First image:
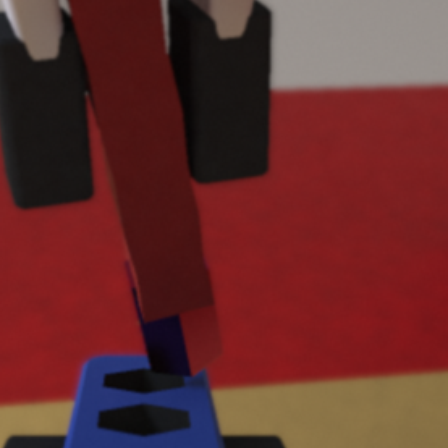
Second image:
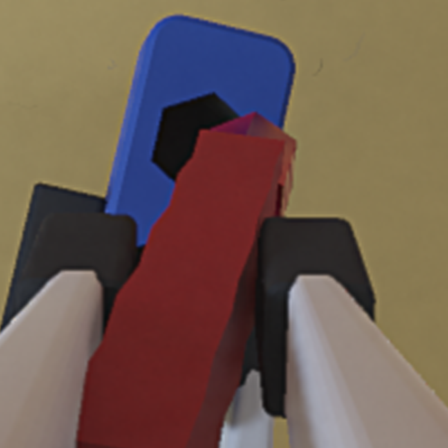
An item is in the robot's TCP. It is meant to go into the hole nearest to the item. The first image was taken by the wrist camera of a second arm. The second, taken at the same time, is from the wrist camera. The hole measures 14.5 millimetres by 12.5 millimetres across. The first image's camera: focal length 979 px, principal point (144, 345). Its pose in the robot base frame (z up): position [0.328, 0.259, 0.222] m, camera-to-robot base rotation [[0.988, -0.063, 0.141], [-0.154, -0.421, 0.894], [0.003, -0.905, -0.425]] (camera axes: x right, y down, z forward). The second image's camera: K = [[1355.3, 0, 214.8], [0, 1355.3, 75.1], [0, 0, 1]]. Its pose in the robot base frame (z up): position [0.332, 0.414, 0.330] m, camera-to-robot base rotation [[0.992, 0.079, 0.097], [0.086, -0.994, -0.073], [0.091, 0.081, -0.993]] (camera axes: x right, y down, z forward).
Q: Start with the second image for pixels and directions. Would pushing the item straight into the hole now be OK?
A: No. Swing the item's tail end 16 degrees to the right and 23 degrees toward the top of the picture, pivoting on its tip. Twist it 8 degrees clockwise, as seen from its tail end. Move the item 5.8 mm to the left and 1.8 mm toward the top of the picture. Then guide it straight in.
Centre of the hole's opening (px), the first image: (143, 380)
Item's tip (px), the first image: (183, 351)
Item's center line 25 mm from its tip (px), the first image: (155, 215)
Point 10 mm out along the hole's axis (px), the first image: (143, 317)
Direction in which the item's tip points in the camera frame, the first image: [0.18, 0.75, 0.64]
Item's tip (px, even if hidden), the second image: (251, 157)
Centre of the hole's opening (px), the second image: (202, 144)
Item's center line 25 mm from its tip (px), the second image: (223, 234)
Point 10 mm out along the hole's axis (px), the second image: (212, 140)
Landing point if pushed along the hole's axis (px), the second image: (246, 158)
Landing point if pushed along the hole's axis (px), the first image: (183, 381)
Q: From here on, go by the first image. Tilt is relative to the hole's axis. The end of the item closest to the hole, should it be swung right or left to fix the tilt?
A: It should be swung left.
